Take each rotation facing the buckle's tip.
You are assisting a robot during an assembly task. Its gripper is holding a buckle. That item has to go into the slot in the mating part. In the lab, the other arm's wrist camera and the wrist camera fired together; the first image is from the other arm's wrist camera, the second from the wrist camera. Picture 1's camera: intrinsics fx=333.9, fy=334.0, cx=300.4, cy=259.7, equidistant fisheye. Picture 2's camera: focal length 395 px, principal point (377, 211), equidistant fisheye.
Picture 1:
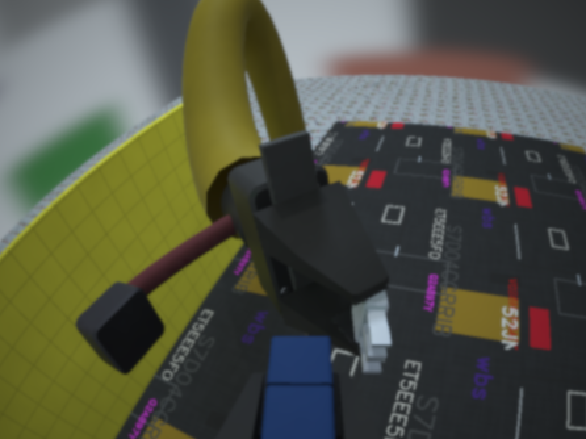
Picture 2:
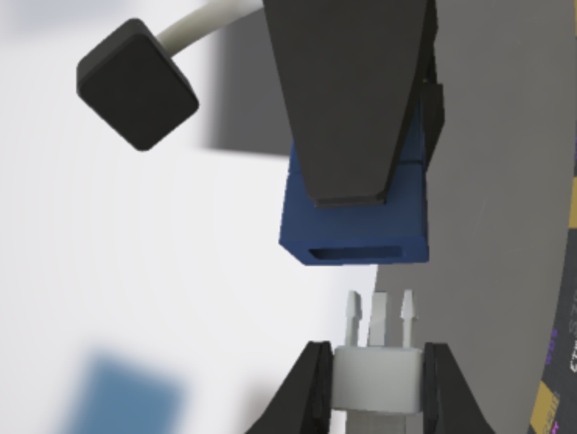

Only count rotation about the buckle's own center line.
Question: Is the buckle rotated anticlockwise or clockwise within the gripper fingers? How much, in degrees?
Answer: clockwise, 11.6°
